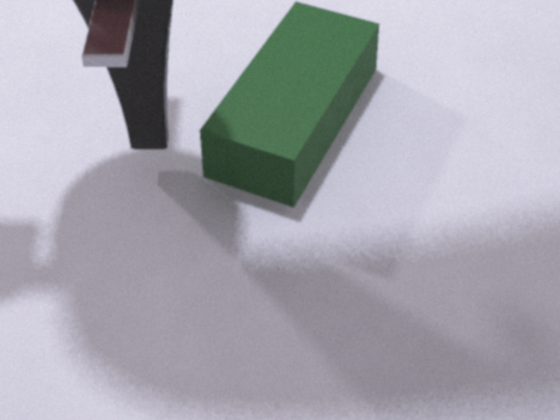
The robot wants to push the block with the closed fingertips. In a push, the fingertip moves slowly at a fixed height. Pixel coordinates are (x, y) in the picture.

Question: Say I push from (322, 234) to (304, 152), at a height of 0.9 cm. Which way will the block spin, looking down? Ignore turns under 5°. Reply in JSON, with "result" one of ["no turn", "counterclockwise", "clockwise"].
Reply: {"result": "clockwise"}
